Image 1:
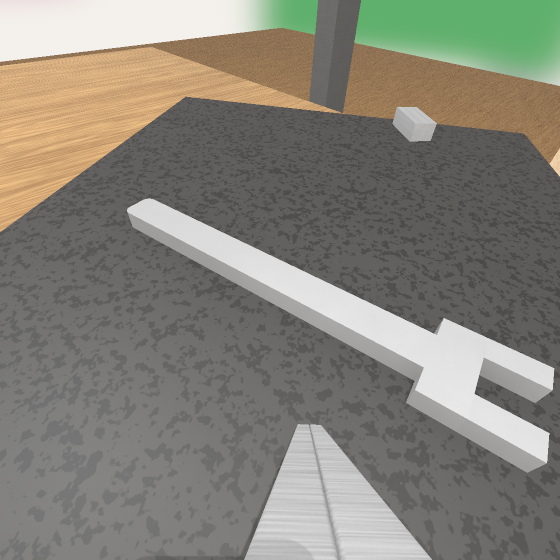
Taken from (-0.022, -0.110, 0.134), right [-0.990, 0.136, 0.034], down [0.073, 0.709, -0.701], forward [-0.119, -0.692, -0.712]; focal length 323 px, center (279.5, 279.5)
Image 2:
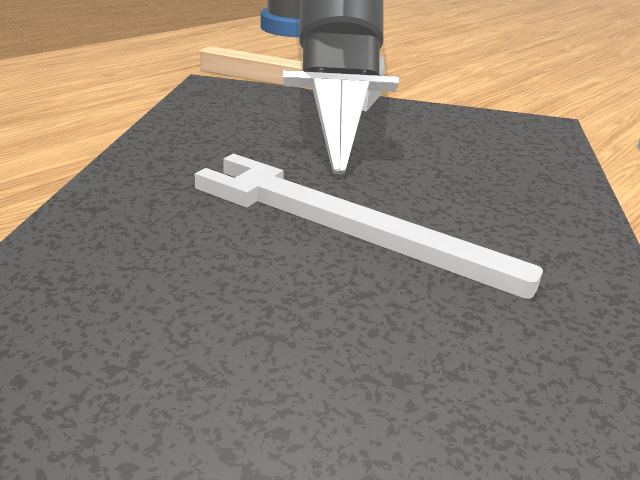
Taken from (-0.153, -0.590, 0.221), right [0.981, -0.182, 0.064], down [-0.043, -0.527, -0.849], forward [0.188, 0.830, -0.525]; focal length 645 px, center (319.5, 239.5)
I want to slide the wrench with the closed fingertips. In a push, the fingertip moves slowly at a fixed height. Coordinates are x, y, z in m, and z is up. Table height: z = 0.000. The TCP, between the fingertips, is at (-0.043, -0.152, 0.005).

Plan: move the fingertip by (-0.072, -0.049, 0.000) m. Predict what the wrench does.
It slides, and turns counterclockwise by about 15° (seen from above).
